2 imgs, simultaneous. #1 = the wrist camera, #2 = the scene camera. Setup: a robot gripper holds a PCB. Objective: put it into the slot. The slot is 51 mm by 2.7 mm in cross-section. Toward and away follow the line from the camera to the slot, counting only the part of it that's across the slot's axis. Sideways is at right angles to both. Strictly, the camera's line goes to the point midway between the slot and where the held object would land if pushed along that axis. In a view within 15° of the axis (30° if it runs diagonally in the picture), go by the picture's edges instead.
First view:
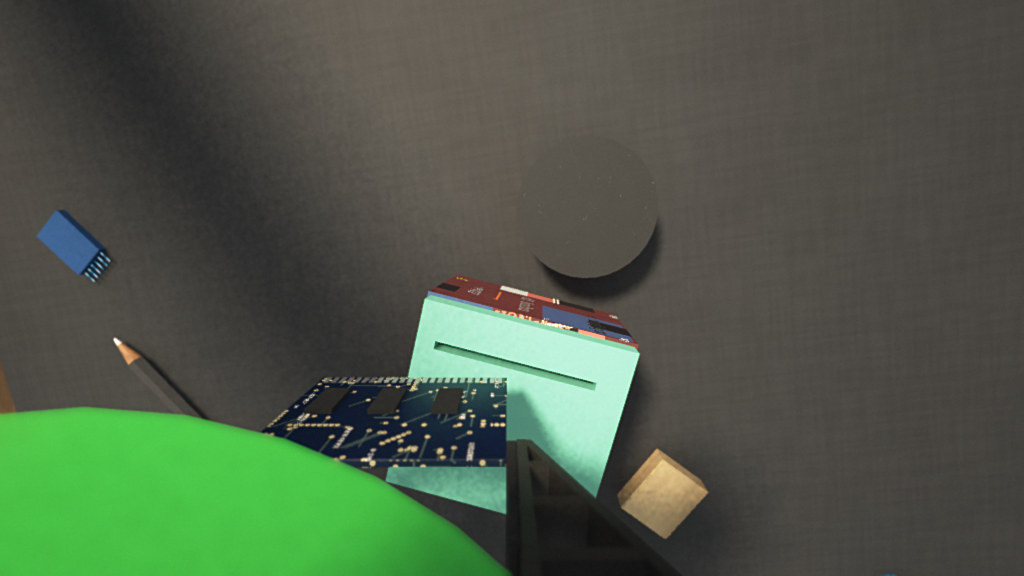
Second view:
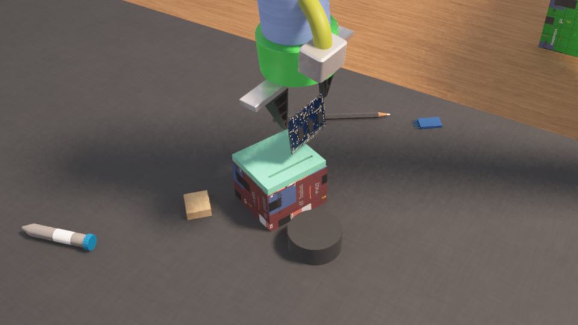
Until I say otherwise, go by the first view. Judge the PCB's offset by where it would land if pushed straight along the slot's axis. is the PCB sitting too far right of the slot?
no
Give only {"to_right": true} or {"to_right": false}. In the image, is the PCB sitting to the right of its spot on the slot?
{"to_right": false}
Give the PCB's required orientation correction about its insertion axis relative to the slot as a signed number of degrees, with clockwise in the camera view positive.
14°
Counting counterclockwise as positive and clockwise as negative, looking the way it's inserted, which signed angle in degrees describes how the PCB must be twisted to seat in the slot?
-14°
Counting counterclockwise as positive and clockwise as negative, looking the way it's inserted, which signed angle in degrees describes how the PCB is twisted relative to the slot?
14°
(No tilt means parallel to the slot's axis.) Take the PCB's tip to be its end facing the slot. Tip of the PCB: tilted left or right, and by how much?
Left by 5°
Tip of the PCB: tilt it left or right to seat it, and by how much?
Right by 5°
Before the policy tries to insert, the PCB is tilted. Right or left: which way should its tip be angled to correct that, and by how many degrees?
Right, 5 degrees
